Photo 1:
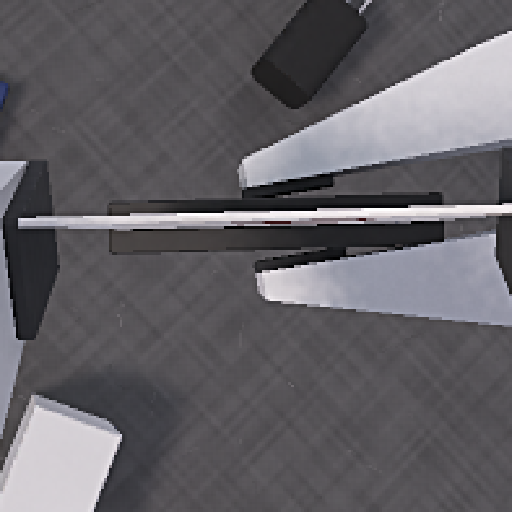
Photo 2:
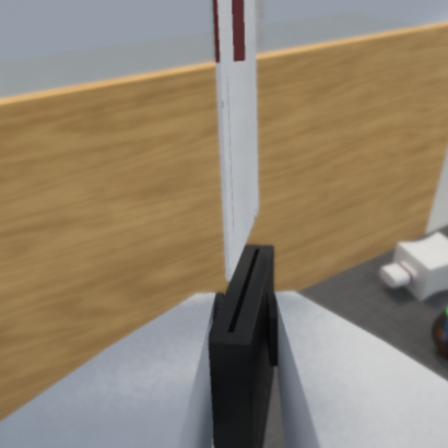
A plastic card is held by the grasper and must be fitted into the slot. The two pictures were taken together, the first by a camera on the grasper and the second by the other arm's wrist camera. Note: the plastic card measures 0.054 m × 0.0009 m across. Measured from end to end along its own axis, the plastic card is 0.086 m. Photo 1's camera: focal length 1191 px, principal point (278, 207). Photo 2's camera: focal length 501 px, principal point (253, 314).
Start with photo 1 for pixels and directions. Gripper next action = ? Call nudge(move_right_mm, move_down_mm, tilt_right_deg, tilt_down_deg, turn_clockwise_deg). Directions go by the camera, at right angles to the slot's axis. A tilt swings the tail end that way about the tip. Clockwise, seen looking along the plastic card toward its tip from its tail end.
nudge(0.0, 0.0, 0, 0, 0)
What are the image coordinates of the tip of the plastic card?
(276, 222)
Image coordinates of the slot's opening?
(276, 223)
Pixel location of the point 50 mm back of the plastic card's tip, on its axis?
(276, 219)
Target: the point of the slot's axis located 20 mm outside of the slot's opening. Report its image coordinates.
(276, 222)
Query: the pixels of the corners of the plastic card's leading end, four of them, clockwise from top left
(131, 224), (421, 216), (421, 221), (131, 229)
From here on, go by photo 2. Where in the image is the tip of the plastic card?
(245, 240)
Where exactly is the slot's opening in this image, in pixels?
(246, 283)
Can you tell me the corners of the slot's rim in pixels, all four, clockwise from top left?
(255, 249), (259, 249), (234, 330), (227, 330)
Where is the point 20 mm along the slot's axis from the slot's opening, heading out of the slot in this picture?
(244, 209)
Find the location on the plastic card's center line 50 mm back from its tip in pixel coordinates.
(238, 14)
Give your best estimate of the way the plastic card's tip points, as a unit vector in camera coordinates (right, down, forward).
[0.02, 0.89, 0.46]
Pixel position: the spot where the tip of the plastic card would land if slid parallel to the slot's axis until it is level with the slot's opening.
(246, 283)
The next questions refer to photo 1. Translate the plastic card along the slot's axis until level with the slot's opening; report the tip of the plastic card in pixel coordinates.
(276, 223)
